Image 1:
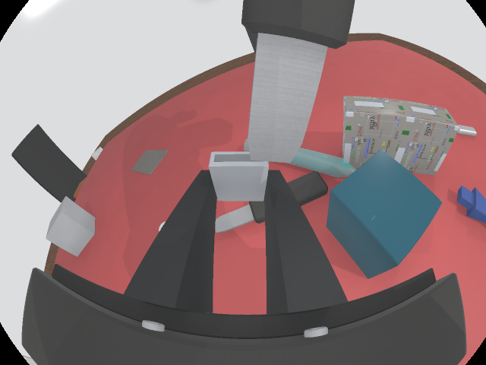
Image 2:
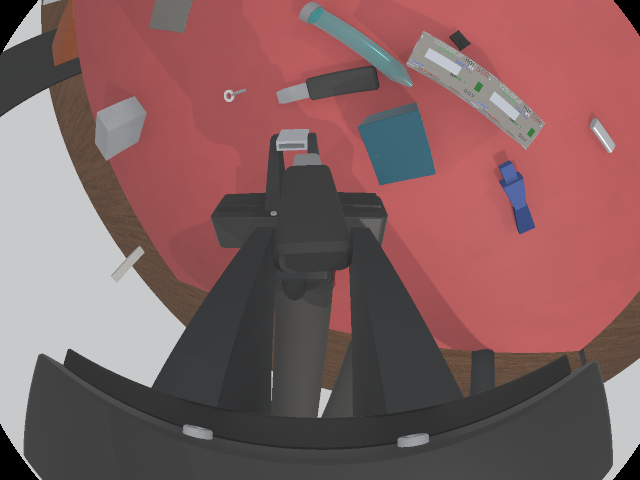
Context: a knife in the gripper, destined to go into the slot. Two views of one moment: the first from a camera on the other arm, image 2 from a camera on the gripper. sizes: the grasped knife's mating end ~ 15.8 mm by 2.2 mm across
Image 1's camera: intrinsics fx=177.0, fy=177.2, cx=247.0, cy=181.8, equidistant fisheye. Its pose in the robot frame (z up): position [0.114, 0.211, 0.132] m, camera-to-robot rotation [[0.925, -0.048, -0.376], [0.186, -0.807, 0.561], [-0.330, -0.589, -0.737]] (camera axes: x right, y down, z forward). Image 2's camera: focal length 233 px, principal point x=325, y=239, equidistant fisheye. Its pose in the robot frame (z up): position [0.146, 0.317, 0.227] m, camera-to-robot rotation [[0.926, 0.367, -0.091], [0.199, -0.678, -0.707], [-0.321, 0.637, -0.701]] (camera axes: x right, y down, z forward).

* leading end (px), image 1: x=270, y=160
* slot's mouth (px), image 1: x=238, y=157
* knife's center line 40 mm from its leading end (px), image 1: x=296, y=22
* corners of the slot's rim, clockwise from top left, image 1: x=214, y=154, x=263, y=154, x=263, y=161, x=213, y=161
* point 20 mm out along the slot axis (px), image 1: x=236, y=108
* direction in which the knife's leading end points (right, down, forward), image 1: [-0.08, 0.69, 0.72]
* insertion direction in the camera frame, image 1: [0.00, 0.57, 0.82]
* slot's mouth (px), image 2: x=291, y=145
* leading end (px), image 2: x=306, y=154
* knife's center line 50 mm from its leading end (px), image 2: x=308, y=184
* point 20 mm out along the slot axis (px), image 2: x=287, y=159
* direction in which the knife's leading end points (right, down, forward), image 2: [-0.09, -0.61, 0.79]
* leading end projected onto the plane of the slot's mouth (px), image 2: x=307, y=152
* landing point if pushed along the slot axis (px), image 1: x=269, y=168
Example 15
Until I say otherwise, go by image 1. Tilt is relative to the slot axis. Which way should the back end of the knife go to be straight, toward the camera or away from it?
Toward the camera, by 9°.
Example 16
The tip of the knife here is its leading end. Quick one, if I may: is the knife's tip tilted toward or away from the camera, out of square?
Toward
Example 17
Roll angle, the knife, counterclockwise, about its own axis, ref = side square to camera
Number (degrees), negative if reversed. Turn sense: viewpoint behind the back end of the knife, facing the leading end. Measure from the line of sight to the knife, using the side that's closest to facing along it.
14
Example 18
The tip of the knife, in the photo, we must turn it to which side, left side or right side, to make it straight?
right
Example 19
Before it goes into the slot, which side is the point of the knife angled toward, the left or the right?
It's angled toward the left.
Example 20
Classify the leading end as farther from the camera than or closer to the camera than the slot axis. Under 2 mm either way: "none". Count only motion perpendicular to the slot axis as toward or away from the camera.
closer
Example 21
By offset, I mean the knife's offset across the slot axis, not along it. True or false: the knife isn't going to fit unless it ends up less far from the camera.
False
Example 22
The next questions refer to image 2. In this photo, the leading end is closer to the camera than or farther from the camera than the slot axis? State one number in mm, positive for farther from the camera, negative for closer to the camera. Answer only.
2
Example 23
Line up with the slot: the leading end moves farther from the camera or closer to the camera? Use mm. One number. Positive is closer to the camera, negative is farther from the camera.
2
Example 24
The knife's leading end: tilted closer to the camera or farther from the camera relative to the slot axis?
farther
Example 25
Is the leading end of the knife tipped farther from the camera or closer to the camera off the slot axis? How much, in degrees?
farther, 9°
